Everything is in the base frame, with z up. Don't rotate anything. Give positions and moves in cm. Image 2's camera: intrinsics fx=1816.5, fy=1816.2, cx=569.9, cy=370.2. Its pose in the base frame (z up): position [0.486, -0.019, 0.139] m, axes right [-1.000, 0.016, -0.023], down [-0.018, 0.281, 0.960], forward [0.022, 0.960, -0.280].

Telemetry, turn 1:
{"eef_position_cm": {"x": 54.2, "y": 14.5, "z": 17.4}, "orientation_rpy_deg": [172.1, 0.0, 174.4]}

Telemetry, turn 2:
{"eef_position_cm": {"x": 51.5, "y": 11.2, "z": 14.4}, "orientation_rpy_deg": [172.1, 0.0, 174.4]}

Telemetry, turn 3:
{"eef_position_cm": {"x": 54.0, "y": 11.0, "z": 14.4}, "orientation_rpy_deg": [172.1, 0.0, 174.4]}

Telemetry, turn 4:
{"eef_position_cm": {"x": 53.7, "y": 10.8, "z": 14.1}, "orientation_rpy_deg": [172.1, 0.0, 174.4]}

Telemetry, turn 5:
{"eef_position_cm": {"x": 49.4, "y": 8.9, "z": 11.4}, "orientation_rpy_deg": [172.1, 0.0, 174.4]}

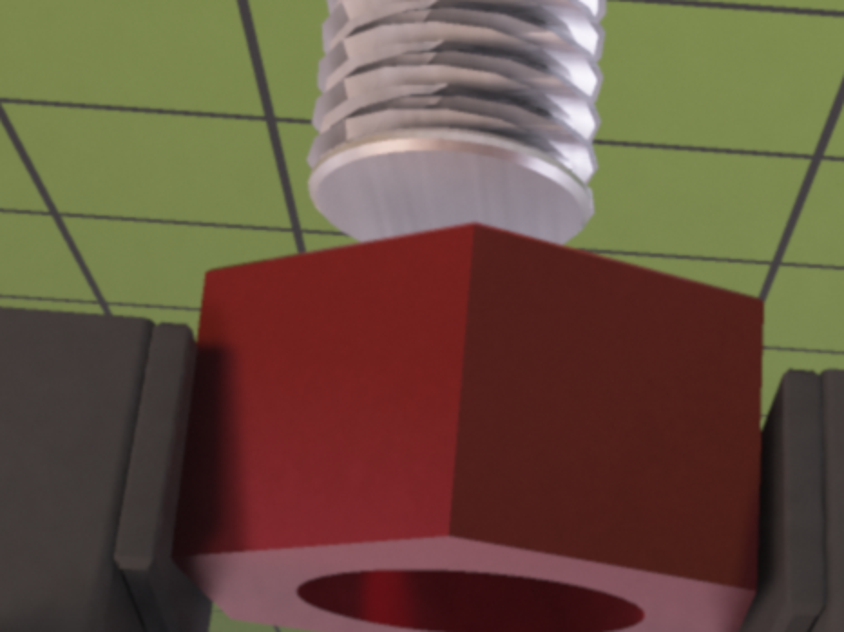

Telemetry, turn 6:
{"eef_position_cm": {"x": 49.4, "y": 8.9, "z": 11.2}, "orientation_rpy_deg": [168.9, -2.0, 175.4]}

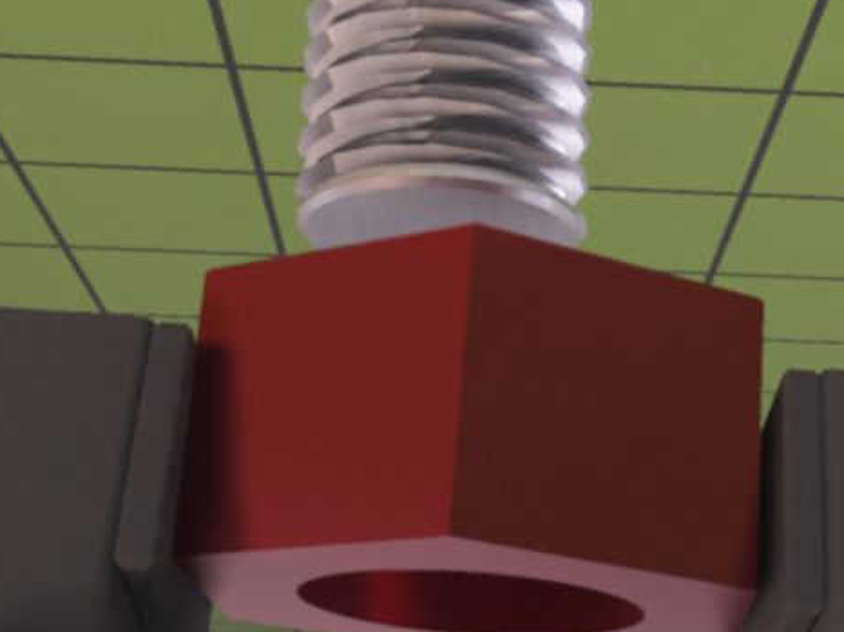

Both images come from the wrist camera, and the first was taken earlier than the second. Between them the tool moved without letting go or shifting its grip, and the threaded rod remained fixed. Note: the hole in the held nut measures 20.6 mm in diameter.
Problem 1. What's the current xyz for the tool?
{"x": 49.4, "y": 8.9, "z": 11.2}

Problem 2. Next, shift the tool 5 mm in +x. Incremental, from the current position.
{"x": 0.5, "y": 0.0, "z": 0.0}

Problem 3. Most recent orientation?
[168.9, -2.0, 175.4]
